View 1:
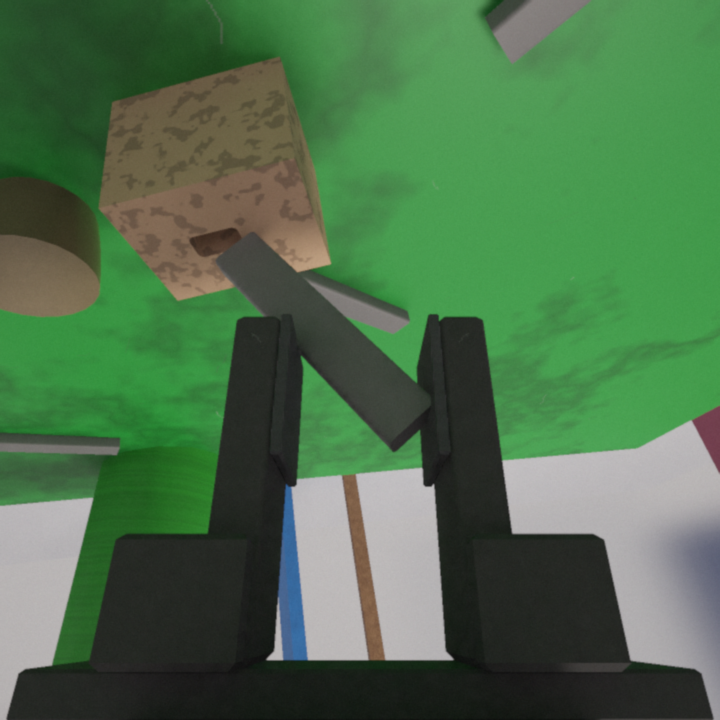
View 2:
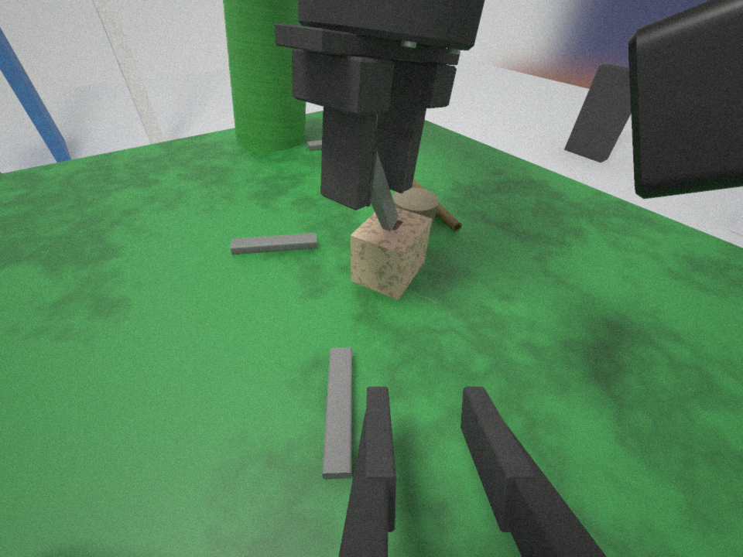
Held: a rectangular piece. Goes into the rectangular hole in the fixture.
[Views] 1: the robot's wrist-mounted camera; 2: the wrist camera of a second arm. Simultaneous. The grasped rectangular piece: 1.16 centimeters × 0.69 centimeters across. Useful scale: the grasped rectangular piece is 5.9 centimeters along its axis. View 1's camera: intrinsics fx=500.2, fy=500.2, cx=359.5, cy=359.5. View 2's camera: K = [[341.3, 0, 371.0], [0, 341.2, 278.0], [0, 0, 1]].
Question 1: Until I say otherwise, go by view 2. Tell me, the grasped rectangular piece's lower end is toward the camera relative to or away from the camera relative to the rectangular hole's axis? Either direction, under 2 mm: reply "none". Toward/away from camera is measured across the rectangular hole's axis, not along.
Toward
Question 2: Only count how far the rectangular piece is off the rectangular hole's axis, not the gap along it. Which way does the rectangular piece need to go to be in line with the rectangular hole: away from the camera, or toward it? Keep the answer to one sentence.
It needs to go away from the camera.
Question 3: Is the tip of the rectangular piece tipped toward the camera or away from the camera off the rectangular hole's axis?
Away
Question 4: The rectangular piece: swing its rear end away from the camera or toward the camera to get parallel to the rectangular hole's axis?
Away
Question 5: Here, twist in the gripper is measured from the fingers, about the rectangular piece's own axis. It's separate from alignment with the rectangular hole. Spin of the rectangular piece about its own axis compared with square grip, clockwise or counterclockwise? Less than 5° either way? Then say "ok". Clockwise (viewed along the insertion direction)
Counterclockwise
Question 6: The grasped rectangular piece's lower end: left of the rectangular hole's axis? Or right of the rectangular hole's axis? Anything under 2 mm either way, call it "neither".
Left
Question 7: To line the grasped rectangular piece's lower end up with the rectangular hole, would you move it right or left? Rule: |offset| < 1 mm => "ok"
Right
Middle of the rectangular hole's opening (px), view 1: [217, 242]
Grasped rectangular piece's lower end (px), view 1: [239, 254]
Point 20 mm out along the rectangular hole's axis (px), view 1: [219, 311]
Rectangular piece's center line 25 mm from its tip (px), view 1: [303, 316]
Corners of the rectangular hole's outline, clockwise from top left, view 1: [186, 238], [235, 226], [246, 246], [200, 258]
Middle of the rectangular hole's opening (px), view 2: [394, 224]
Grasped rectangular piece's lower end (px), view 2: [390, 221]
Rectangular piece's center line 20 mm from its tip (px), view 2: [383, 204]
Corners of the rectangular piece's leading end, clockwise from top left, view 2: [389, 212], [399, 215], [391, 231], [381, 228]
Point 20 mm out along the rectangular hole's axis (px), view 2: [397, 195]
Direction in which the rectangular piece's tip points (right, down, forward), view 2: [0.24, 0.33, 0.91]
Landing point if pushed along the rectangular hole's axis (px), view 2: [389, 227]
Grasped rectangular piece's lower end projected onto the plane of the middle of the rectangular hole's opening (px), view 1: [238, 240]
